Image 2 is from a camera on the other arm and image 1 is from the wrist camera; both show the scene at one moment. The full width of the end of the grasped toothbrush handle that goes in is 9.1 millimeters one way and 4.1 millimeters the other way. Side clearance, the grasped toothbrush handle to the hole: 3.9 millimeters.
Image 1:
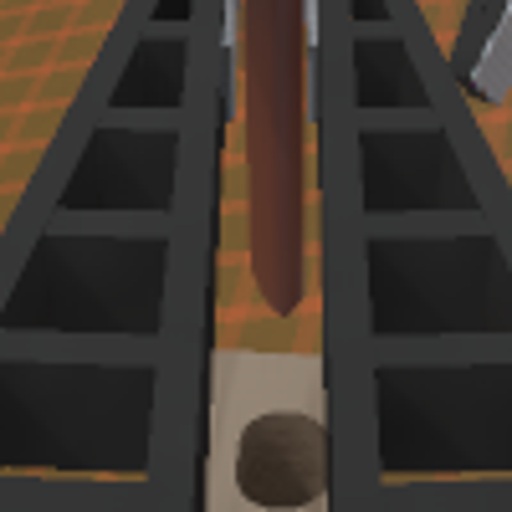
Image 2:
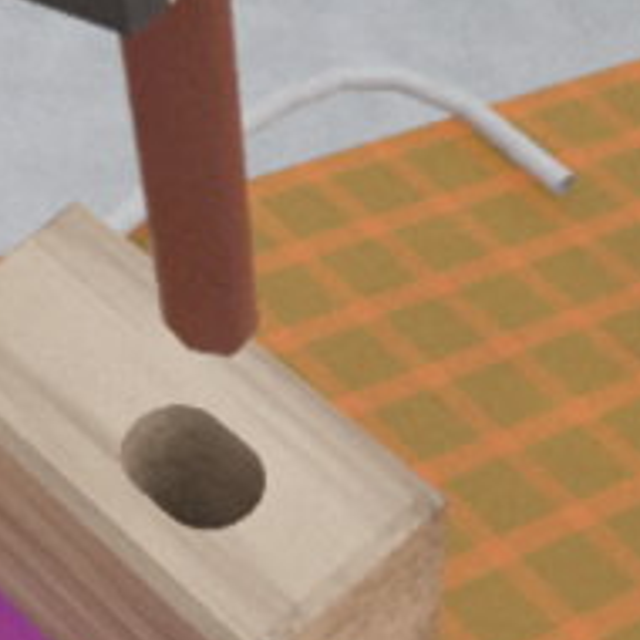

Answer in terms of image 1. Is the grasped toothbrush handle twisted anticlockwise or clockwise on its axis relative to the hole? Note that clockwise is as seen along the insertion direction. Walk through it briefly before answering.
Across its leading end, its midline runs from (268, 304) to (286, 297)
Matched to the hole, that would run from (267, 300) to (287, 301)
So it's rolled about 34° anticlockwise
Answer: Anticlockwise
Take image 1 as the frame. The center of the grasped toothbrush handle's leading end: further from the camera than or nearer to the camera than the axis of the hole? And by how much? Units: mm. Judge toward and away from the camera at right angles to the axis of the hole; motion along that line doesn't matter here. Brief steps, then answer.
Image 1: leading end at (277, 301), hole at (282, 459)
Image 2: leading end at (213, 343), hole at (192, 466)
Let g be the gap along the axis, d the offset away from image 1's camera, and s the offset to the right in image 1
s ≈ -0.6 mm
In image 1 it looks 19.5 mm out along the axis: 0.62 g + 0.79 d = 19.5
In image 2 it looks 11.1 mm out along the axis: 0.51 g - 0.64 d - 0.57 s = 11.1
Solving: g = 26.2 mm, d = 4.1 mm
Answer: Further, 4.1 mm
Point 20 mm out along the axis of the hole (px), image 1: (282, 360)
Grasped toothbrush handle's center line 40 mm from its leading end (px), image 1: (274, 42)
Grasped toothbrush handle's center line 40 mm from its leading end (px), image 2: (176, 41)
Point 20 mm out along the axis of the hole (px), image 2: (179, 361)
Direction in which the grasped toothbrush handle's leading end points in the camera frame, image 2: [0.19, 0.55, 0.81]
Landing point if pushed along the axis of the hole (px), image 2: (226, 484)
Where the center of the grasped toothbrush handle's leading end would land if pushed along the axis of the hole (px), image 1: (278, 434)
